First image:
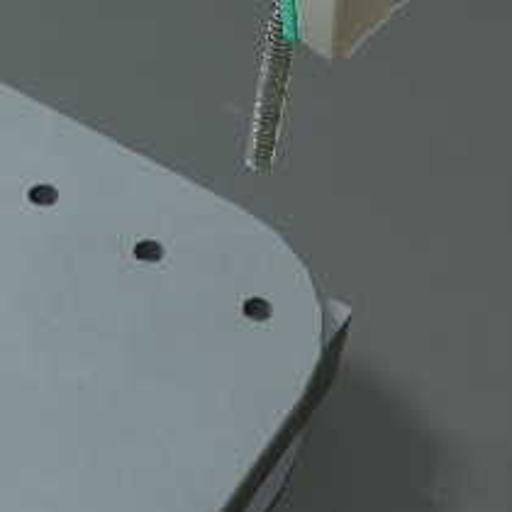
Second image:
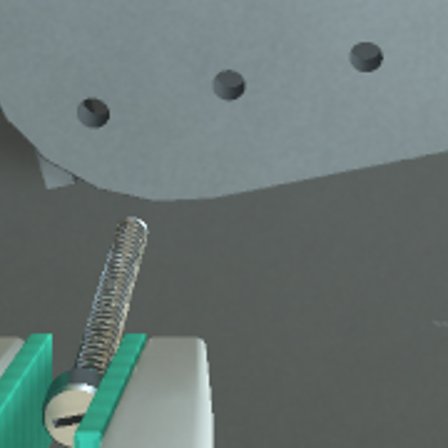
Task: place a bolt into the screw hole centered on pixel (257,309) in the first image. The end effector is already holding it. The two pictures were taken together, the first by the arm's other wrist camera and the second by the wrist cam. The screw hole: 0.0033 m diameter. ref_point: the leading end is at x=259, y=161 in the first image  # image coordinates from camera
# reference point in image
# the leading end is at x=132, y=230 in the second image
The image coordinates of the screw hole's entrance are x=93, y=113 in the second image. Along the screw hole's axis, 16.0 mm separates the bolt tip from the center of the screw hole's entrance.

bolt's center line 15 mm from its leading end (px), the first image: x=278, y=55
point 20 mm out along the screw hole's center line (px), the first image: x=282, y=186
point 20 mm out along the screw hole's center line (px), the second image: x=54, y=214
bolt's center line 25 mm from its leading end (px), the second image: x=83, y=400
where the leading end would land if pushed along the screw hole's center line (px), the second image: x=155, y=148
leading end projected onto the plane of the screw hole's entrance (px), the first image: x=241, y=258
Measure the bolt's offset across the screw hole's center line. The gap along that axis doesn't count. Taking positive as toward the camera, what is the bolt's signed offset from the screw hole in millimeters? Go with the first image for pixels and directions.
-6.7 mm
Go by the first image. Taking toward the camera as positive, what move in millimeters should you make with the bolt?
6.7 mm
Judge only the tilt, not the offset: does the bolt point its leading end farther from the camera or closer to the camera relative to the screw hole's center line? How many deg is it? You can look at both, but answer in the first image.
0 degrees
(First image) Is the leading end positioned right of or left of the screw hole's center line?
left
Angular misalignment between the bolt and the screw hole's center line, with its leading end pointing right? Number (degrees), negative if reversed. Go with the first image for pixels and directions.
0
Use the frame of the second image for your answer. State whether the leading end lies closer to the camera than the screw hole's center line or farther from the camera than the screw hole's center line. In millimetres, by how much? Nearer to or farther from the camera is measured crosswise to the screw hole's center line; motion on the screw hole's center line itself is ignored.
farther, 1.6 mm
